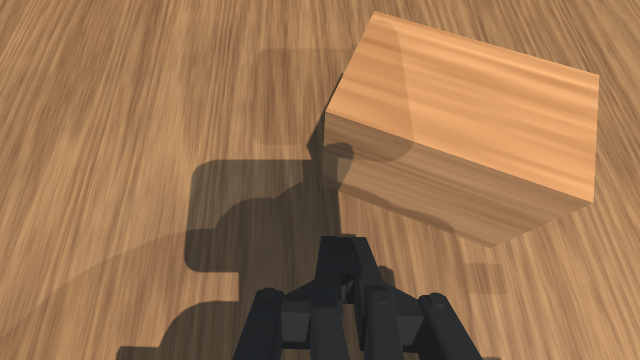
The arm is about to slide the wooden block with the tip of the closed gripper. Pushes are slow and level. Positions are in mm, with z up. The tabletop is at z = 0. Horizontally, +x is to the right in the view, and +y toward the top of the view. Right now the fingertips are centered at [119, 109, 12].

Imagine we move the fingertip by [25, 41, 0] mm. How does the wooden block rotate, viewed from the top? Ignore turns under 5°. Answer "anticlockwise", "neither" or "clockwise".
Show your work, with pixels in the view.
The push goes from [342, 250] to [397, 158].
In the view, it goes mostly up.
The center of mass is at [436, 139]. Projected to the push's height, it's at [424, 158].
The push's line passes left of the center of mass.
Pushing up, left of the center of mass, turns it clockwise.
Answer: clockwise
